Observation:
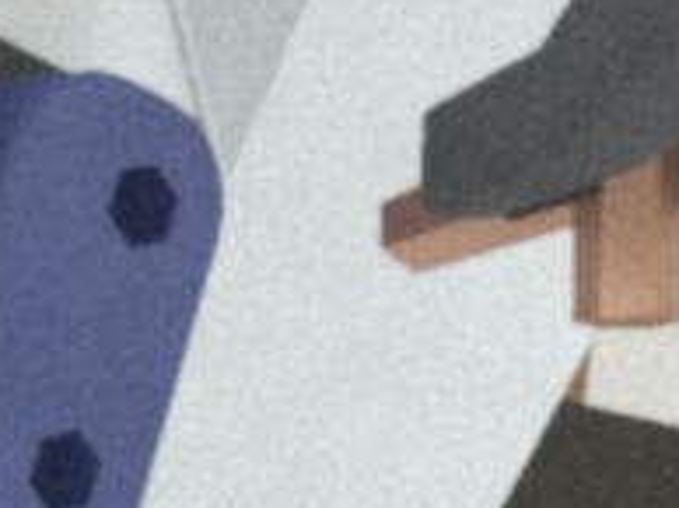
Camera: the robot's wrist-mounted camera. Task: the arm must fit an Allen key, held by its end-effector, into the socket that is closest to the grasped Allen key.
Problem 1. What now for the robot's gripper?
Swing the Allen key's tail end 9 degrees toward the bottom of the picture and 16 degrees to the far side, pivoting on its tip. Turn it 15 degrees clockwise, as seen from its tail end. Shift the Allen key 2.2 mm toward the top of the picture and 5.4 mm to the near side. Then push it straight in.
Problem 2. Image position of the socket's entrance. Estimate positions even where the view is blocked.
(143, 206)
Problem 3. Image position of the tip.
(414, 229)
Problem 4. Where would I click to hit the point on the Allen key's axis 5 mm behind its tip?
(437, 221)
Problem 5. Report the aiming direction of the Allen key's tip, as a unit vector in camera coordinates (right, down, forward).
[-0.38, 0.01, 0.92]
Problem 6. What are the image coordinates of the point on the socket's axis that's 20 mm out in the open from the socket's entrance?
(260, 206)
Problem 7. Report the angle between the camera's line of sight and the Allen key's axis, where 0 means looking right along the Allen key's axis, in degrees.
28
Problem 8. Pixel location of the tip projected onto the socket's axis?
(373, 206)
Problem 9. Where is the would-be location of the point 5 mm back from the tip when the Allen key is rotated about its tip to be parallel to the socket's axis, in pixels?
(449, 230)
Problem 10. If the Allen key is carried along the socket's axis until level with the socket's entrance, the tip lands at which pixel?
(182, 226)
